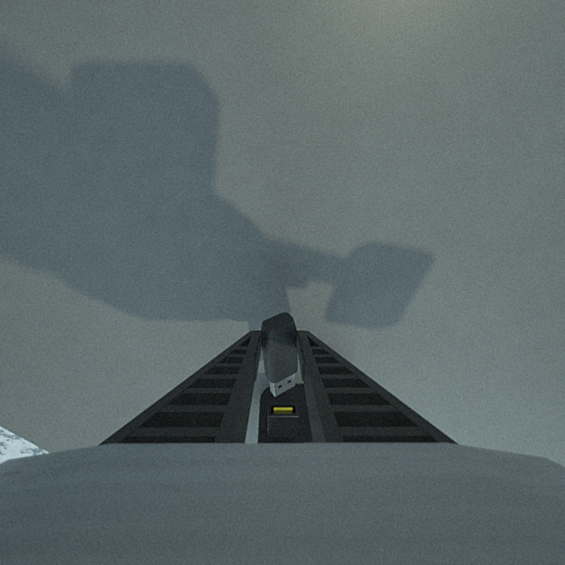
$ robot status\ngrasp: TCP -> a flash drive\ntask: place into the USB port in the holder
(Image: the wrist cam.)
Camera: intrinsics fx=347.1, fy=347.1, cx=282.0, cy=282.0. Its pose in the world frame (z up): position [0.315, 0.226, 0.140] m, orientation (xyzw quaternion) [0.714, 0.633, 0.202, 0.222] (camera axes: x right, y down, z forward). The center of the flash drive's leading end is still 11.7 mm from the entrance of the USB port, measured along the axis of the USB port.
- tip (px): (282, 388)
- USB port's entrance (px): (283, 409)
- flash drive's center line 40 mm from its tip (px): (278, 329)
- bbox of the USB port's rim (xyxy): [270, 404, 295, 413]
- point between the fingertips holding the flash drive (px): (279, 338)
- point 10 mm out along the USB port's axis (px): (283, 396)
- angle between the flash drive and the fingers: 61°
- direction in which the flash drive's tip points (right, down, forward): [0.05, 0.82, 0.58]
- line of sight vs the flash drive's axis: 38°
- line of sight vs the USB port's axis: 35°
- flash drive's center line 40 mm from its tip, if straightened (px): (283, 328)
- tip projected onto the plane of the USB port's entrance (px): (282, 402)

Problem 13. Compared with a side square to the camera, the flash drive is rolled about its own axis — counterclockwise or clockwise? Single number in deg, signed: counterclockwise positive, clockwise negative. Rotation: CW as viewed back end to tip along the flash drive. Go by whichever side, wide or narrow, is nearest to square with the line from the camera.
28

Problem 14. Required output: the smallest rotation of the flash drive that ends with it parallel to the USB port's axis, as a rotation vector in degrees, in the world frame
[0, 0, -3]

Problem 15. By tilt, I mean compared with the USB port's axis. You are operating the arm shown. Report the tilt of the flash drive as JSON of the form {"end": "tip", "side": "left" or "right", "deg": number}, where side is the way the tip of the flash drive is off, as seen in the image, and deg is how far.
{"end": "tip", "side": "right", "deg": 3}

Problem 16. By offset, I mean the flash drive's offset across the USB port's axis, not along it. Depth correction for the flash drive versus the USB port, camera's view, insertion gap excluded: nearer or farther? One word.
nearer

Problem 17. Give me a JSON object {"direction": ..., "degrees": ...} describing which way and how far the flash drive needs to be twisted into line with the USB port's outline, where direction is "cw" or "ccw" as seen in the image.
{"direction": "cw", "degrees": 31}

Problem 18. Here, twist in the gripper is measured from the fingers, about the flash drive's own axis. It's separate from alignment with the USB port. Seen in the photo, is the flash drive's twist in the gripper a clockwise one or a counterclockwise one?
It's a counterclockwise twist.

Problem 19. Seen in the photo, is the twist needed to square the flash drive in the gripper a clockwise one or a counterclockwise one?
It's a clockwise twist.

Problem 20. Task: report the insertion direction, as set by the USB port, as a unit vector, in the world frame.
[0.99, -0.12, 0.00]

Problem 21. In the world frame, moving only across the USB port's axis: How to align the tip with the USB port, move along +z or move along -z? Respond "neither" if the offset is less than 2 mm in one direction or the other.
+z
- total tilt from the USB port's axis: 3°
